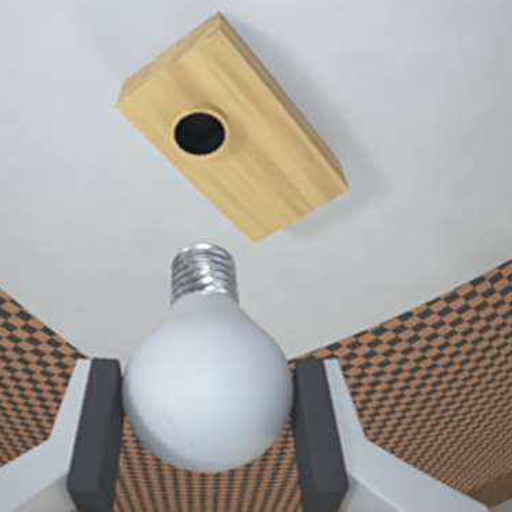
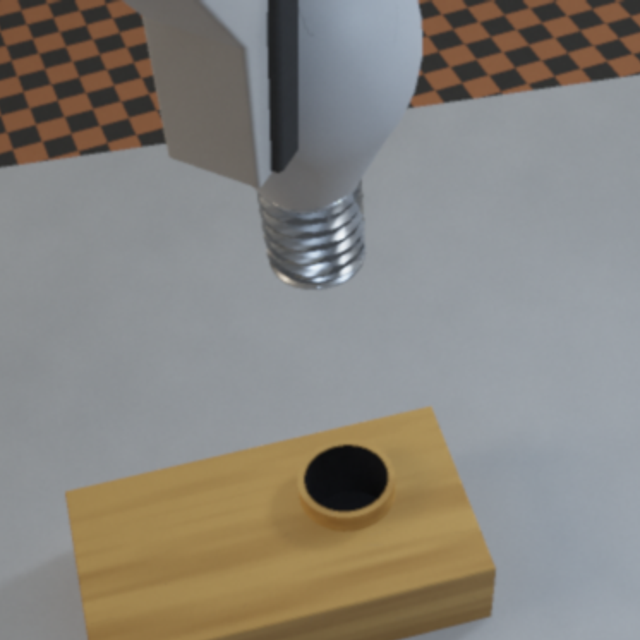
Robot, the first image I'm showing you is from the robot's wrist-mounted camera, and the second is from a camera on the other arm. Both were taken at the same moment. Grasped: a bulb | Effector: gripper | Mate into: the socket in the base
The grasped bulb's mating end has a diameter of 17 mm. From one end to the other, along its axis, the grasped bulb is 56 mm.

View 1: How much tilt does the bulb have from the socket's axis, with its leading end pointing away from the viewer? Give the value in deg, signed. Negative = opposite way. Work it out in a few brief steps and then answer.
If it were straight, the bulb would be seen about 47° from end-on
It's seen about 47° from end-on
Its rear end leans 47 - 47 = 0°
Answer: 0
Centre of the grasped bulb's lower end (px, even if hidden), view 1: [203, 264]
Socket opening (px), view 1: [199, 134]
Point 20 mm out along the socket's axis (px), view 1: [198, 168]
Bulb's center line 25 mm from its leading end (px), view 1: [206, 342]
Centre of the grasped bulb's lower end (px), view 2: [317, 257]
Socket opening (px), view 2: [346, 477]
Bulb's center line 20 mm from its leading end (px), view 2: [305, 155]
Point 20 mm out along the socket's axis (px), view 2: [340, 416]
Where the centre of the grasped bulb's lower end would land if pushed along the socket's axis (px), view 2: [340, 483]
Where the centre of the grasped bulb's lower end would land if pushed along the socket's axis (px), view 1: [204, 135]
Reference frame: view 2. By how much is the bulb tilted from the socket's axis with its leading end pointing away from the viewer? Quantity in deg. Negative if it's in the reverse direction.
2
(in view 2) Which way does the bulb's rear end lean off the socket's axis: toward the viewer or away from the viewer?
Toward
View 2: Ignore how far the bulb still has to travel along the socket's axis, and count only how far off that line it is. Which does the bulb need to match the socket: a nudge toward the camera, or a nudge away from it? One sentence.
It needs a nudge away from the camera.
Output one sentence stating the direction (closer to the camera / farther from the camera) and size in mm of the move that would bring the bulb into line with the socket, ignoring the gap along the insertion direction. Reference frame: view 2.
Move it 1.3 mm farther from the camera.
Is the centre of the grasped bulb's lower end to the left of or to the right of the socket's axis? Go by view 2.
Left
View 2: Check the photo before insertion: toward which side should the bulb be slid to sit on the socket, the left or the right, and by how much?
The right, 1.3 mm
